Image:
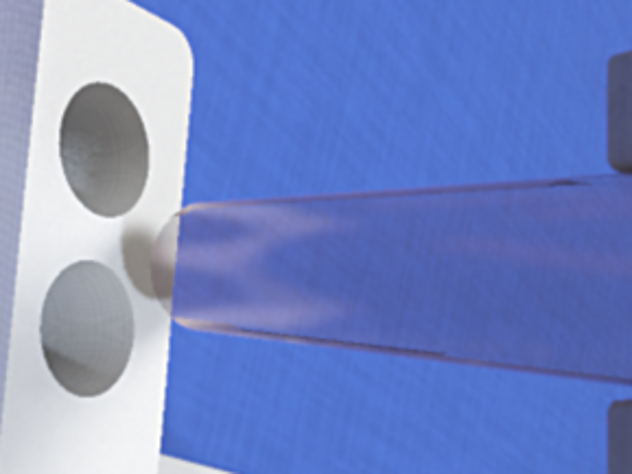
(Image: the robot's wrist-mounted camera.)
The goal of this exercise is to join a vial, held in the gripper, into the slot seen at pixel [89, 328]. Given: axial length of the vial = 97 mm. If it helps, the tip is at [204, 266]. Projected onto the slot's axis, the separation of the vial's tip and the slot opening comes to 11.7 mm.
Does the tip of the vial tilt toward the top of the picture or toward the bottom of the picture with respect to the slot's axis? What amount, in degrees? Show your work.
Tip at [204, 266]
50 mm back along its center line: [448, 274]
If it were straight, that would be at [557, 249]
The difference has a component of 24.3 px toward the bottom of the picture
At about 9.29 px/mm, that's 24.3 / 9.29 = 2.6 mm
Its back end leans asin(2.6 / 50) = 3° that way, so its tip points toward the top of the picture
Answer: 3° up
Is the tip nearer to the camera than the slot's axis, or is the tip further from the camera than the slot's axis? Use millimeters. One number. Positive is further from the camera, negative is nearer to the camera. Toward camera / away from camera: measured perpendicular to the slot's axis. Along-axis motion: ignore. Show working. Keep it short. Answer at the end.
Tip at [204, 266], slot at [89, 328]
Gap along the axis ≈ 11.7 mm
Pushed straight in, it lands at [141, 269]
Its miss has a component of 53.4 px further from the camera
Scale that way ≈ 4.6 px/mm
Offset = 53.4 / 4.6 = 11.6 mm
Answer: 11.6
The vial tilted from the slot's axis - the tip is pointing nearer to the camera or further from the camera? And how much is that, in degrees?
23° further
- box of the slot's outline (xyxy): [39, 259, 134, 398]
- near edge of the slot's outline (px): [39, 331]
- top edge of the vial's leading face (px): [204, 208]
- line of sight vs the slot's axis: 47°
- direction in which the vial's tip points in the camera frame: [-0.44, -0.07, 0.89]
